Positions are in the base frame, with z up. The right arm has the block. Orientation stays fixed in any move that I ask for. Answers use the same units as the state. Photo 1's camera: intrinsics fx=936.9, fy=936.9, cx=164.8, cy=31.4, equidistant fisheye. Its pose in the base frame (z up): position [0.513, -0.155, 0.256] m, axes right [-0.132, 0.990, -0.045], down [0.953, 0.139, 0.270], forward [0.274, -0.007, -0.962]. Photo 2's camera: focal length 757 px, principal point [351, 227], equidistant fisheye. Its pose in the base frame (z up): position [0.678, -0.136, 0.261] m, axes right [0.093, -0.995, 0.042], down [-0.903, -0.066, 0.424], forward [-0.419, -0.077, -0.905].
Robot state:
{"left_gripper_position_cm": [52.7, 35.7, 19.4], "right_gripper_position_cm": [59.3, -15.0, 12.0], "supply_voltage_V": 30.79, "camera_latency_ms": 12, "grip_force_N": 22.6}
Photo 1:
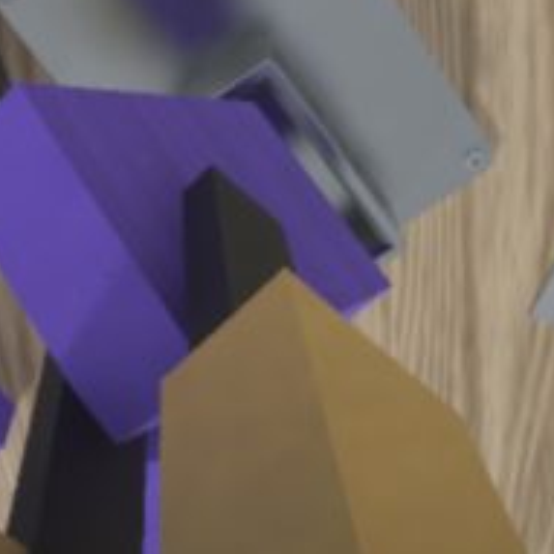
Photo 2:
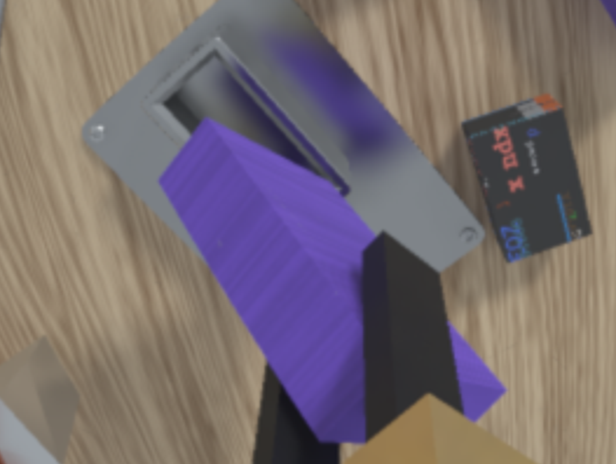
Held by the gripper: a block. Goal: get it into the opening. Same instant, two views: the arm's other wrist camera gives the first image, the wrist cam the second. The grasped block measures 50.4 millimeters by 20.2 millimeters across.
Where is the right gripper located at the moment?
[59.3, -15.0, 12.0]
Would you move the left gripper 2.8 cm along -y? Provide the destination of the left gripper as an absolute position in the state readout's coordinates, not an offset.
[52.7, 32.9, 19.4]
